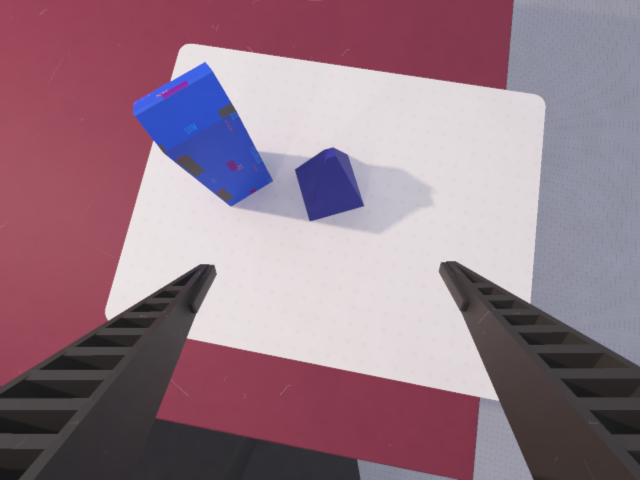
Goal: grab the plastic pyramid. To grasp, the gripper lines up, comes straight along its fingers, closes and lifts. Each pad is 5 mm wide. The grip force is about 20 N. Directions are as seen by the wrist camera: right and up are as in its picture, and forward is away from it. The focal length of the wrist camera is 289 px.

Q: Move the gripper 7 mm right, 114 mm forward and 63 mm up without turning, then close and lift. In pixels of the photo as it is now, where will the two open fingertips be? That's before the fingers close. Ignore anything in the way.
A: (278, 172) and (387, 170)

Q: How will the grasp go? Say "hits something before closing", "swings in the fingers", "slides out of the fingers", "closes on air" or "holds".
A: holds

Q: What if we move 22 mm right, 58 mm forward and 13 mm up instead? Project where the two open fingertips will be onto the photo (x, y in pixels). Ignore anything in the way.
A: (289, 237) and (435, 235)

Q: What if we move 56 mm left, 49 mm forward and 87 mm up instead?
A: (145, 101) and (298, 98)

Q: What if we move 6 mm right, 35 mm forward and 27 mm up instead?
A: (253, 207) and (422, 205)

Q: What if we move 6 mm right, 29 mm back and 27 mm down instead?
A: (201, 376) and (505, 375)

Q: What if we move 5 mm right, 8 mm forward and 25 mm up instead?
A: (235, 206) and (443, 203)

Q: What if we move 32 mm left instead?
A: (133, 268) and (354, 266)
